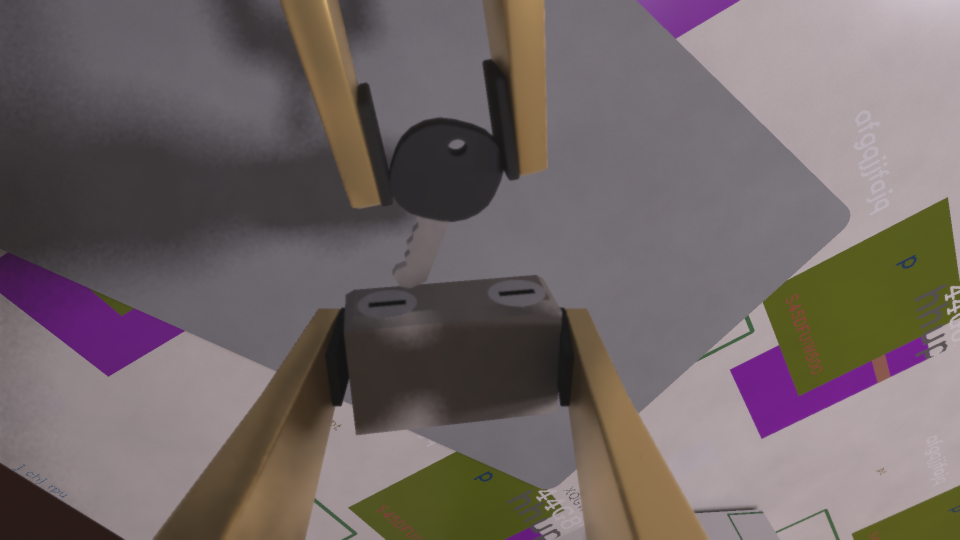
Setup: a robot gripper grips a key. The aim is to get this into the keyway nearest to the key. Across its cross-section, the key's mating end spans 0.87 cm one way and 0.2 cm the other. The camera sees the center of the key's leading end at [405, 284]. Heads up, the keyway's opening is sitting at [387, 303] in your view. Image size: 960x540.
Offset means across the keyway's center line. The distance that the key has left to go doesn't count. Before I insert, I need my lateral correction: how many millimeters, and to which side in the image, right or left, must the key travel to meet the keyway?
4.7 mm, left

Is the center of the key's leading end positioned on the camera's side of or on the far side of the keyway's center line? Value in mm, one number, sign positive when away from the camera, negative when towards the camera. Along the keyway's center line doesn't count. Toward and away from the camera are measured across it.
-0.9

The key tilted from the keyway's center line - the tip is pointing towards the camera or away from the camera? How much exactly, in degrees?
Away, 16.3°

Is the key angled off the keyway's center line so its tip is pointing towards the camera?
No

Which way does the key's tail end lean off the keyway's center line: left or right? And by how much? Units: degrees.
Right, 17.8°

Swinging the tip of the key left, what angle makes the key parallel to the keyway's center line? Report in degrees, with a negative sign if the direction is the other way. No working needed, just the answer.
-17.8

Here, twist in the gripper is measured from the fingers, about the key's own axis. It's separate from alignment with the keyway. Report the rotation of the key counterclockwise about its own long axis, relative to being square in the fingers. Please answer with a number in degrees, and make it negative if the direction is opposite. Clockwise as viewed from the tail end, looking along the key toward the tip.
-2.9

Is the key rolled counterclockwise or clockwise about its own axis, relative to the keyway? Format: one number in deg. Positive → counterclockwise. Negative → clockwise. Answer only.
+1.4

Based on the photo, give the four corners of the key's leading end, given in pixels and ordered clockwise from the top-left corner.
[399, 280], [410, 282], [410, 288], [400, 286]

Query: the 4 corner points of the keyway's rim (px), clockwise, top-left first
[368, 302], [405, 299], [406, 304], [368, 307]

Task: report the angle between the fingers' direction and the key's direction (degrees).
28.7°

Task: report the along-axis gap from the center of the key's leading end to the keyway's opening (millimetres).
5.4 mm

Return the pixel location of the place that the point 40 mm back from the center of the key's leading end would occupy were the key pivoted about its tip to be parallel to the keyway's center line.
[394, 120]

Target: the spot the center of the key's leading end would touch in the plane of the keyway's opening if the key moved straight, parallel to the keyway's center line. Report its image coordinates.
[406, 303]
